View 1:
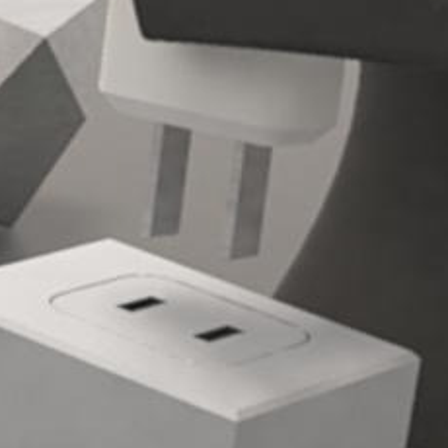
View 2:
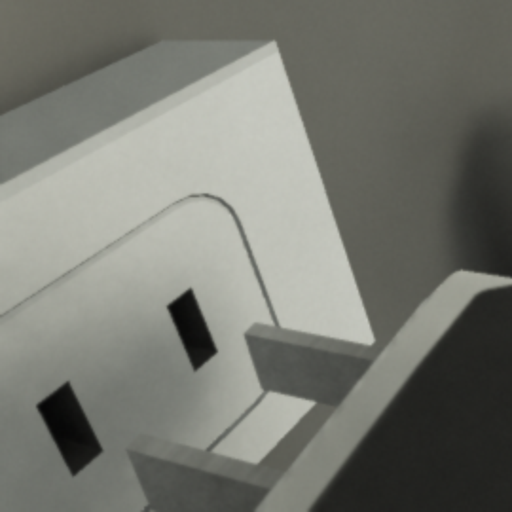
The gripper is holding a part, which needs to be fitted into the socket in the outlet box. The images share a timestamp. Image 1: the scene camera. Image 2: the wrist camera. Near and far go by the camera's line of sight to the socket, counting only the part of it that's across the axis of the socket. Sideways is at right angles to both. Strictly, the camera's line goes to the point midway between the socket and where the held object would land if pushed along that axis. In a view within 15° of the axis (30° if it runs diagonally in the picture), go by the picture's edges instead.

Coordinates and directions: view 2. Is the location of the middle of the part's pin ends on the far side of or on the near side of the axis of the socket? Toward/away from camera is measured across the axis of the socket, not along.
Near side
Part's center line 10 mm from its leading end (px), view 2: x=302, y=433
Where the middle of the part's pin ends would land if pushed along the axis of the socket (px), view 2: x=123, y=387
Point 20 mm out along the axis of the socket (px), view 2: x=302, y=418
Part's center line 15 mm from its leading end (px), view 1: x=213, y=131
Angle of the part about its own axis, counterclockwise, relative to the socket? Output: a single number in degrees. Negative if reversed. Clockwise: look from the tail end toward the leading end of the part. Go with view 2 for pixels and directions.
0
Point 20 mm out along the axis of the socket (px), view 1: x=200, y=170
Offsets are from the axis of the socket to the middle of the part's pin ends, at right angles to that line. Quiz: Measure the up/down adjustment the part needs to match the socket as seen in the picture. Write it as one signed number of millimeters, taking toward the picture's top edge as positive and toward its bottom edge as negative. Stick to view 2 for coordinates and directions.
+1.1 mm
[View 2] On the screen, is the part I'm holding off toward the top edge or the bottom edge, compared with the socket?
bottom
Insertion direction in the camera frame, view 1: [-0.12, 0.92, 0.37]
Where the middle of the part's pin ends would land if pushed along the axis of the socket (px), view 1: x=188, y=321
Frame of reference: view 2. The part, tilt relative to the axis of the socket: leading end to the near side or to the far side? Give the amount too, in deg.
7° to the near side
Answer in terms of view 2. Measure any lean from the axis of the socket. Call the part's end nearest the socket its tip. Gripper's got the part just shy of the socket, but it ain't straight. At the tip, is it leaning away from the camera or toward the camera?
Toward
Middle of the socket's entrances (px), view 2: x=135, y=376
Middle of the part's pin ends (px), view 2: x=202, y=408
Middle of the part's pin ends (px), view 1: x=198, y=247
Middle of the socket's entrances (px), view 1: x=179, y=318
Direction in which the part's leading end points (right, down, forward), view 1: [-0.11, 0.96, 0.25]
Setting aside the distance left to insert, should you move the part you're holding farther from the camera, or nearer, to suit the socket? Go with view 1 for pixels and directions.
Farther
